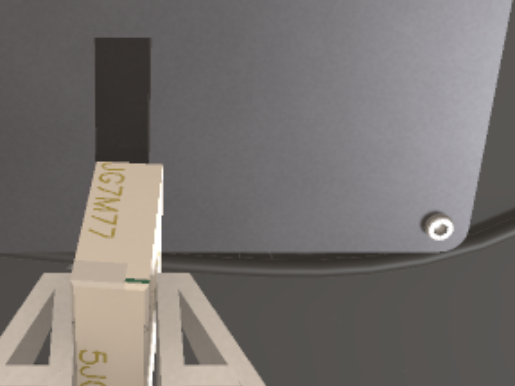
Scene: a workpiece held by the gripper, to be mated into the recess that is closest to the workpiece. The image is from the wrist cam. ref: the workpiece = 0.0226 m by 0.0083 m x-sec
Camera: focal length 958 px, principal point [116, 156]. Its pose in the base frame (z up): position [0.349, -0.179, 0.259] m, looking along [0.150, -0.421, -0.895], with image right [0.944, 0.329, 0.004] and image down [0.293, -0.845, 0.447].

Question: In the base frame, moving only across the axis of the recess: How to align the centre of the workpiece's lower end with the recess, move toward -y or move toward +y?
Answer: +y

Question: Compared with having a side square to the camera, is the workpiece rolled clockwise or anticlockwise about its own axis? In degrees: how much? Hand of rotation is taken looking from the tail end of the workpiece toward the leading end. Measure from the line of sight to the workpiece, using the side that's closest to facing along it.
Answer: Anticlockwise, 7 degrees

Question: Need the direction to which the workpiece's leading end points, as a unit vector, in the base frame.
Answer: [0.07, 0.14, -0.99]

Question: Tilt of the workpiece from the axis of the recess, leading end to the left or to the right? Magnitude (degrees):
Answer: Right, 6 degrees

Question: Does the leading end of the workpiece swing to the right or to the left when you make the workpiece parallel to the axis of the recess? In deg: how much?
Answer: Left, 6 degrees

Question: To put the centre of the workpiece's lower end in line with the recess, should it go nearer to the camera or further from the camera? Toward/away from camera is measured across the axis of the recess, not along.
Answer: Nearer

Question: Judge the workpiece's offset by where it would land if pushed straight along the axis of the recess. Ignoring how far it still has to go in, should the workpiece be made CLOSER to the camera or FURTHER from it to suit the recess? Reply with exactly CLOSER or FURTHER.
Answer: CLOSER

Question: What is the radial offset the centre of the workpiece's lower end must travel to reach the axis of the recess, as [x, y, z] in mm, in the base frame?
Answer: [-1.1, 1.1, 0.0]

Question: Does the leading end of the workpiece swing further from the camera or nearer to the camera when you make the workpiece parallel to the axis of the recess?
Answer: Further

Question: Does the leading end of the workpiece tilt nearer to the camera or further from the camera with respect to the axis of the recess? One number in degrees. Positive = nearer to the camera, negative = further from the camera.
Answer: 6

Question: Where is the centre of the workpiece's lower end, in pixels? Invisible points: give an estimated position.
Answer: [129, 233]

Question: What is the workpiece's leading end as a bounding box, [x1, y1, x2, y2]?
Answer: [100, 162, 159, 298]

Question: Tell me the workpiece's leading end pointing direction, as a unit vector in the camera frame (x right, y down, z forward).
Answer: [0.10, -0.54, 0.84]

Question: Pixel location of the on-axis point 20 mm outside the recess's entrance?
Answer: [123, 159]

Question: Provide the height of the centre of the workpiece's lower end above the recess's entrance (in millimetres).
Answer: 39 mm

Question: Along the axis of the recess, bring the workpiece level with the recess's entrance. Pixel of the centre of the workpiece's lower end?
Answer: [126, 112]
